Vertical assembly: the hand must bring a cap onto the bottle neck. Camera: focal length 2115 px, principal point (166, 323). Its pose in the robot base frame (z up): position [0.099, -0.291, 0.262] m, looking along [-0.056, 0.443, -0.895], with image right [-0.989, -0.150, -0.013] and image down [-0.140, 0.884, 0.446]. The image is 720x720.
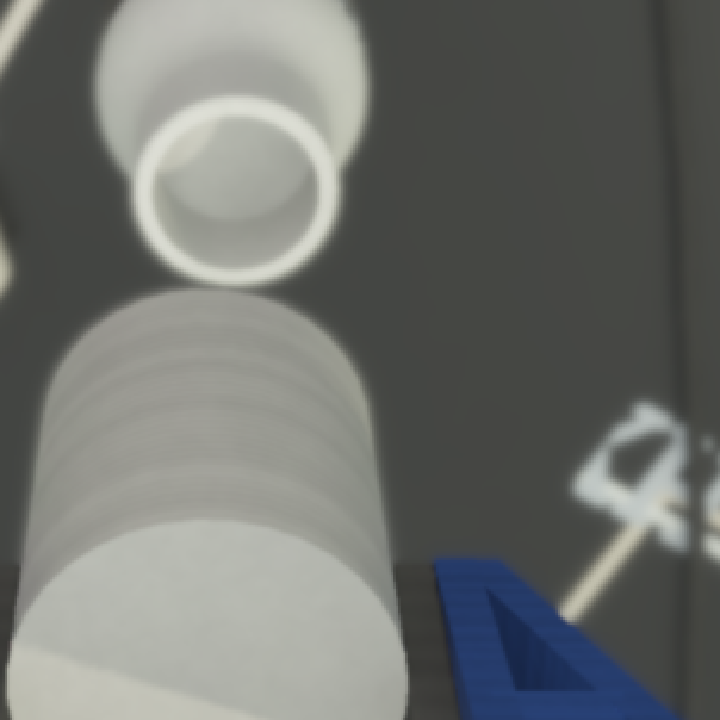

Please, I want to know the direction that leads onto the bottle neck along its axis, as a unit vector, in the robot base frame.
[0.00, 0.00, -1.00]
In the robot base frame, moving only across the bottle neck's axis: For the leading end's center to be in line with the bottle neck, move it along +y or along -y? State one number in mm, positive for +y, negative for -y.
1.4
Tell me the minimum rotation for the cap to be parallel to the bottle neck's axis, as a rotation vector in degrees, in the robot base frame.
[0, 0, 0]
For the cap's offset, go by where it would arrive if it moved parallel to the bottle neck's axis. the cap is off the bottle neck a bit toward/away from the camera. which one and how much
toward, 1.8 mm
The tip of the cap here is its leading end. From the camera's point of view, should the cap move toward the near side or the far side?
Toward the far side.
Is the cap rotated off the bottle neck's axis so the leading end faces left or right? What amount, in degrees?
0°
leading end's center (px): (205, 433)
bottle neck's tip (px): (235, 194)
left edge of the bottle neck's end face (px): (133, 196)
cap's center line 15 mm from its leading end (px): (206, 581)
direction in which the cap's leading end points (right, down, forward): [0.01, -0.45, 0.89]
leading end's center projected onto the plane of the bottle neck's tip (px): (203, 171)
